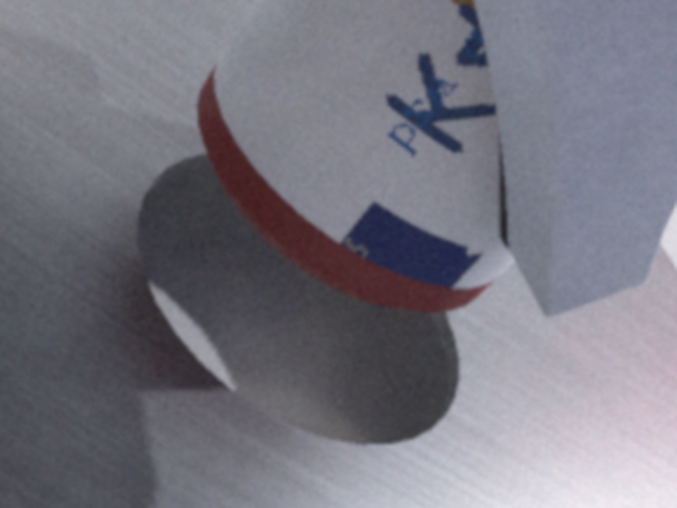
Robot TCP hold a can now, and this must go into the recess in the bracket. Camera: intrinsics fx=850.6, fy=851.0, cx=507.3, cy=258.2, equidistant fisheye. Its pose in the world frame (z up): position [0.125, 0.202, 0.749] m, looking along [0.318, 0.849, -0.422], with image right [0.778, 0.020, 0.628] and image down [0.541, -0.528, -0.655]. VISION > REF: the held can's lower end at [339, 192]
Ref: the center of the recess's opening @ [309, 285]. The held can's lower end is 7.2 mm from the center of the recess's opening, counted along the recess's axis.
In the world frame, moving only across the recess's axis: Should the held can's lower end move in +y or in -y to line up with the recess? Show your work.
Move right ≈ 2.9 mm, along [0.99, -0.16, 0.00]
Move away from the camera ≈ -3.2 mm, along [0.16, 0.99, 0.00]
y: 2.9 × -0.16 + -3.2 × 0.99 = -3.6 mm
=> -y
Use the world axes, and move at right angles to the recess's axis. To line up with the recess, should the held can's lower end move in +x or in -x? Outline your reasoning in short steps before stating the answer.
Move right ≈ 2.9 mm, along [0.99, -0.16, 0.00]
Move away from the camera ≈ -3.2 mm, along [0.16, 0.99, 0.00]
x: 2.9 × 0.99 + -3.2 × 0.16 = 2.4 mm
=> +x
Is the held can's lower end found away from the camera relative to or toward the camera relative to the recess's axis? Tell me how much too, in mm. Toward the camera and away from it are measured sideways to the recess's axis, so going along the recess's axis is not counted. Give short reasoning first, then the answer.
Bottom at [339, 192], recess at [309, 285]
Gap along the axis ≈ 7.2 mm
Pushed straight in, it lands at [296, 248]
Its miss has a component of 20.3 px away from the camera
Scale that way ≈ 6.42 px/mm
Offset = 20.3 / 6.42 = 3.2 mm
=> 3.2 mm away
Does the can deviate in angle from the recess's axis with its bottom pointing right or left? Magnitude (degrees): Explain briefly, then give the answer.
Bottom at [339, 192]
10 mm back along its center line: [407, 106]
If it were straight, that would be at [407, 106]
The difference has a component of 0.0 px right
At about 12.41 px/mm, that's 0.0 / 12.41 = 0.0 mm
Its top leans asin(0.0 / 10) = 0° that way
=> 0°
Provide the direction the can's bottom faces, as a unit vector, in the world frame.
[0.00, 0.00, -1.00]
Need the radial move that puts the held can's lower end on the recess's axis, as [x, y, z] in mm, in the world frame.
[2.4, -3.6, 0.0]
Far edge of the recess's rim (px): [363, 211]
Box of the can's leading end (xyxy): [207, 92, 457, 308]
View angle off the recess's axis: 55°
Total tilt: 0°
